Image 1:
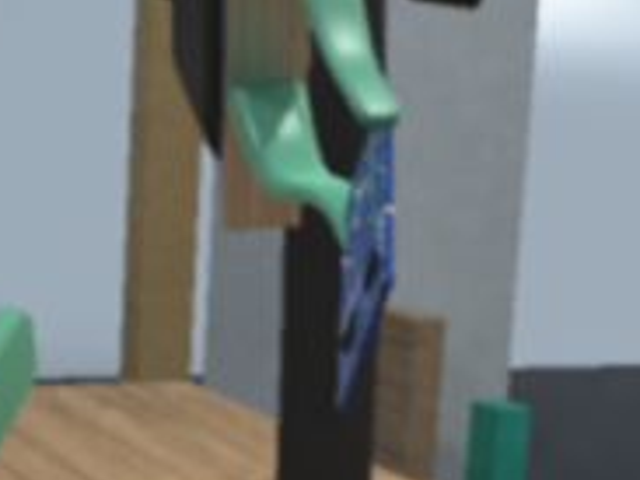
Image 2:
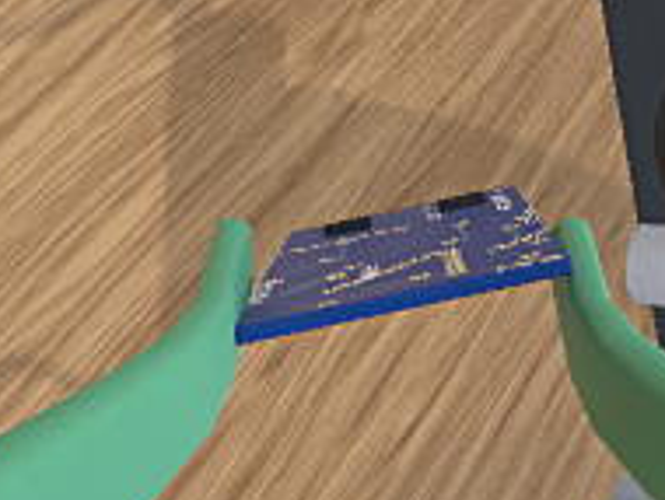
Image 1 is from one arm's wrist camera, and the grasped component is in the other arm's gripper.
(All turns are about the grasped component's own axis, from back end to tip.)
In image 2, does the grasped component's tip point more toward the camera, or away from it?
away
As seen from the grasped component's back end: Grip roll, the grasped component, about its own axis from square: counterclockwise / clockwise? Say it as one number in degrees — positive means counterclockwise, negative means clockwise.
12
